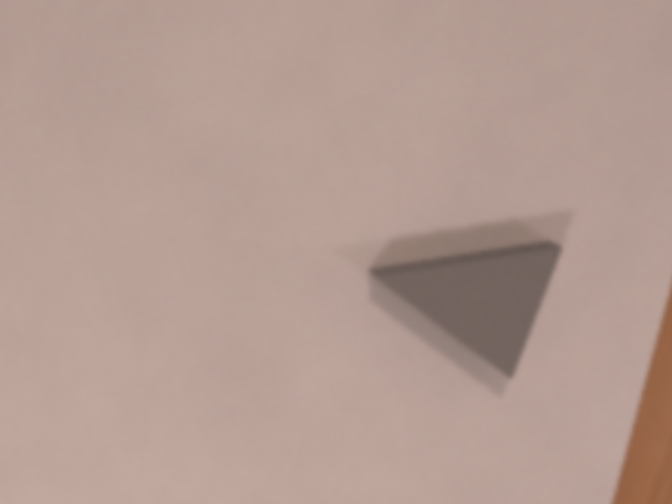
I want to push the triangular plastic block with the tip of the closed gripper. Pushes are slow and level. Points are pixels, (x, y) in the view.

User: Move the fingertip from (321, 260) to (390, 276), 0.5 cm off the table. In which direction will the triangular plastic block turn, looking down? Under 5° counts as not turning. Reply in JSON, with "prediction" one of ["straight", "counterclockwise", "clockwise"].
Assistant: {"prediction": "straight"}

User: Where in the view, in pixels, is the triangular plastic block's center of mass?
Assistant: (478, 298)

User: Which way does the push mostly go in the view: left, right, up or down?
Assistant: right
